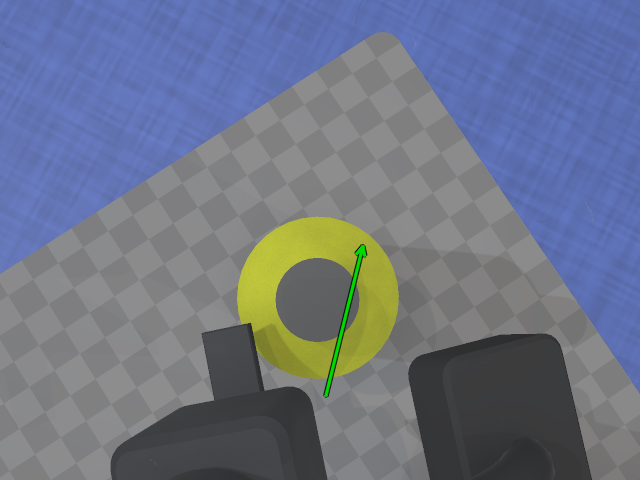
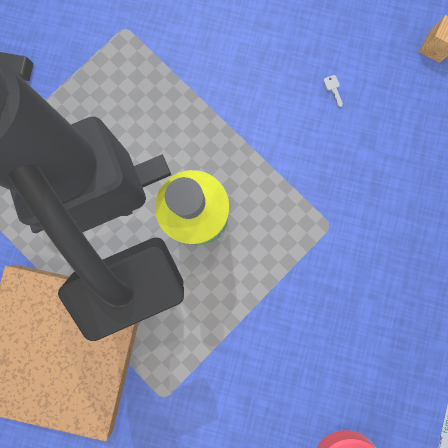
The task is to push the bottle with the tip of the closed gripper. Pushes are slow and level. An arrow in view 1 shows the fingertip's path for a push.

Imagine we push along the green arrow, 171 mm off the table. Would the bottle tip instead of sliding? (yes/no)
yes
